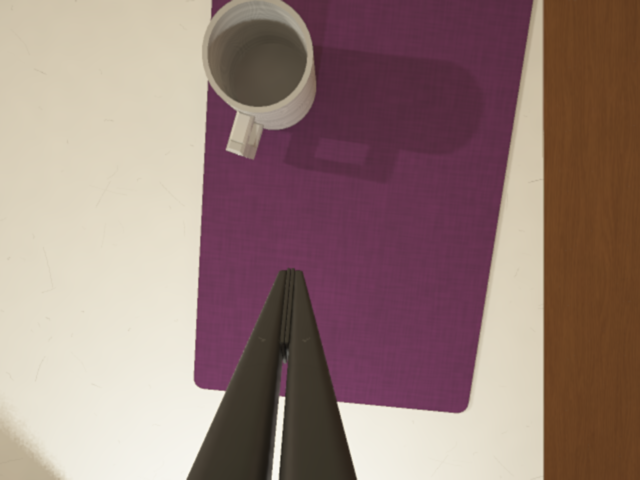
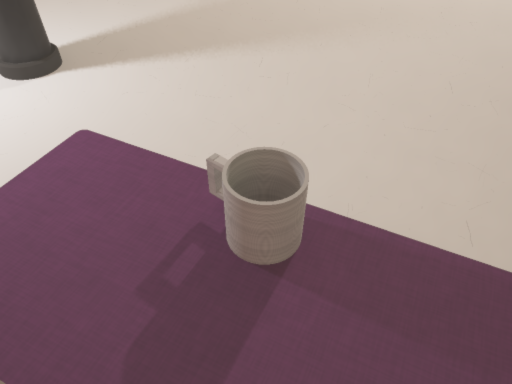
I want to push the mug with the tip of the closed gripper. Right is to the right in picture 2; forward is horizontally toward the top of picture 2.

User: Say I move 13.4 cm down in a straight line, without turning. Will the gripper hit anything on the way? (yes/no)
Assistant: no
